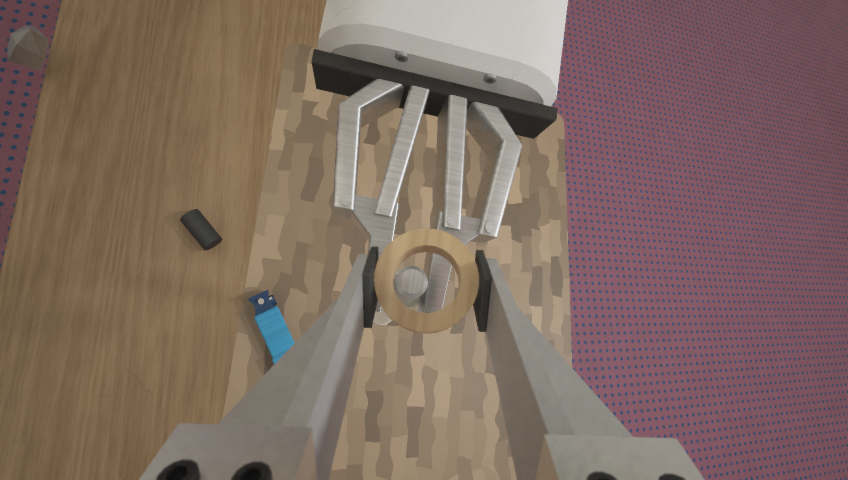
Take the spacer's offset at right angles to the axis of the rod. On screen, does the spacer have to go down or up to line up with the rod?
Up
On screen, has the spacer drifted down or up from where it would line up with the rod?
Down
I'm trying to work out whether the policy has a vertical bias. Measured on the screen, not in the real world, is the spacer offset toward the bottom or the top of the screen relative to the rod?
Bottom
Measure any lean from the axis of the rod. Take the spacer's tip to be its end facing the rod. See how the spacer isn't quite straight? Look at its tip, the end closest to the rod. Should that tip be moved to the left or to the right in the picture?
Left
